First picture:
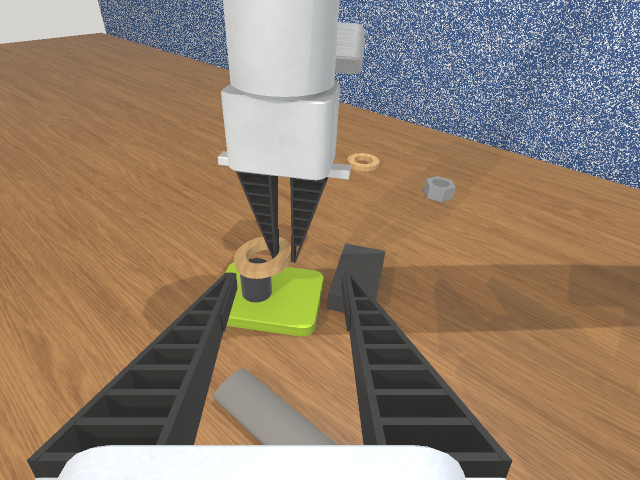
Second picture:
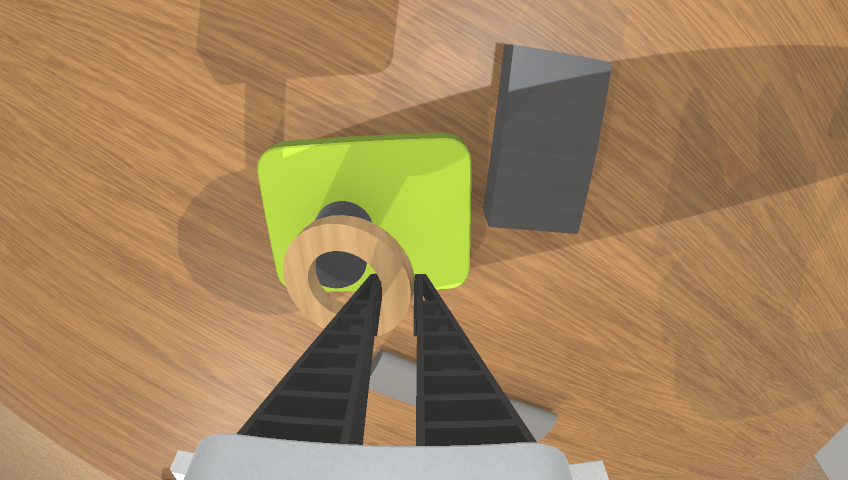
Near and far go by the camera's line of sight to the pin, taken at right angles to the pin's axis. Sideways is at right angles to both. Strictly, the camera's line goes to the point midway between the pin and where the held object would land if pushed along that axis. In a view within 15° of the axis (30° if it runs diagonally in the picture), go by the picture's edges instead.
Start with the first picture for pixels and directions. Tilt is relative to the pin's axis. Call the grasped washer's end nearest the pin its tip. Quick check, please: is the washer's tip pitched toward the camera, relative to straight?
Yes
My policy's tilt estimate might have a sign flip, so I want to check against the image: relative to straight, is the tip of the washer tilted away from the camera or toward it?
The tip is tilted toward the camera.
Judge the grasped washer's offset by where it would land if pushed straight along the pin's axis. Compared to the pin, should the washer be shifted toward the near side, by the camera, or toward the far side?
Toward the far side, 3.0 mm.
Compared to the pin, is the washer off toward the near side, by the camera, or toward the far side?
Toward the near side, 3.0 mm.
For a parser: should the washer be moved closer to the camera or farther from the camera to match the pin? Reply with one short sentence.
It should be moved farther from the camera.
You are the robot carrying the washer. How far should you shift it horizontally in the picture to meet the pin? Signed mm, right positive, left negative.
-7.7 mm
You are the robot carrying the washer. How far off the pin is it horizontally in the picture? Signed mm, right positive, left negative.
+7.7 mm
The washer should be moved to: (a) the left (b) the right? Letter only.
a
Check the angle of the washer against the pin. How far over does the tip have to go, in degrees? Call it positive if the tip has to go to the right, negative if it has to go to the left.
-10°
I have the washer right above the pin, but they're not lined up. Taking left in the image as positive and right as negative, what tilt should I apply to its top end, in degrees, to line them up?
-10°
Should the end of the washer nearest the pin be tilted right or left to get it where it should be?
left
